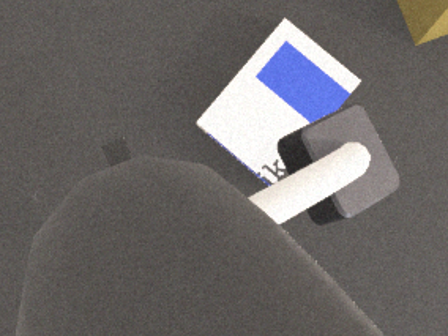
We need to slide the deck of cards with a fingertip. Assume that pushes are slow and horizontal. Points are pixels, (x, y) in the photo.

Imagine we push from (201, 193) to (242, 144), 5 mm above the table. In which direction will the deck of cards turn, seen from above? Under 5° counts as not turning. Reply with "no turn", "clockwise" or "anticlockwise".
no turn
